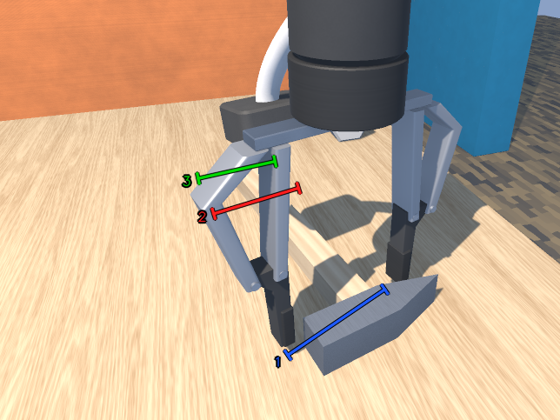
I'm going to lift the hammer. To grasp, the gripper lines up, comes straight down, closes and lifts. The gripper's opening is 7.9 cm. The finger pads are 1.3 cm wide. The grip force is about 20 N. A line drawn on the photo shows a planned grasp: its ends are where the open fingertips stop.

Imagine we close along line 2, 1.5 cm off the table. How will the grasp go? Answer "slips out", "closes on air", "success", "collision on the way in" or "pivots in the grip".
pivots in the grip
